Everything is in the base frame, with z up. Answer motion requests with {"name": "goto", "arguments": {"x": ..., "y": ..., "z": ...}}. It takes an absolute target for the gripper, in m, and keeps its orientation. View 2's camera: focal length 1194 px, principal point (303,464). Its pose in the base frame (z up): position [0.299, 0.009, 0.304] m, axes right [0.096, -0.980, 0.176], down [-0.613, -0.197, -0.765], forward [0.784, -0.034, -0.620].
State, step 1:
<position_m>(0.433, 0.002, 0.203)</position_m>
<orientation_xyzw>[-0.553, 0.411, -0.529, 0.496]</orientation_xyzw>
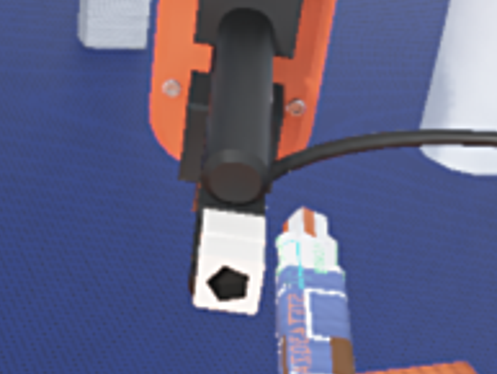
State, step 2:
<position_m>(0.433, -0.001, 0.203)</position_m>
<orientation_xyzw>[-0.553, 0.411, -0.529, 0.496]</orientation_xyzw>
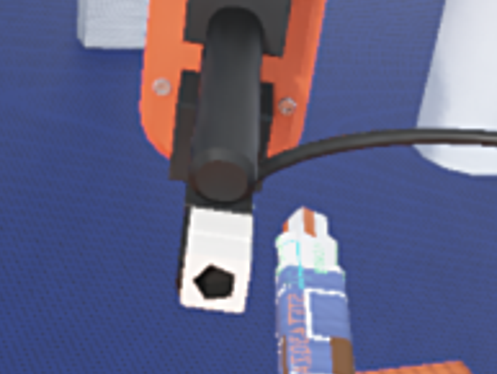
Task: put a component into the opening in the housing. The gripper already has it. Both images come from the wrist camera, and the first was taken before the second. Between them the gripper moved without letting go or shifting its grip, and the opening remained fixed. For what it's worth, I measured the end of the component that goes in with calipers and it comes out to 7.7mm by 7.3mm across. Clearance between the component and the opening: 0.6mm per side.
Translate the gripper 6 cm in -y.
{"name": "goto", "arguments": {"x": 0.433, "y": -0.061, "z": 0.203}}
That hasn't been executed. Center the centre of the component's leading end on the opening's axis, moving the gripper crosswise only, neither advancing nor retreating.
{"name": "goto", "arguments": {"x": 0.433, "y": 0.013, "z": 0.181}}
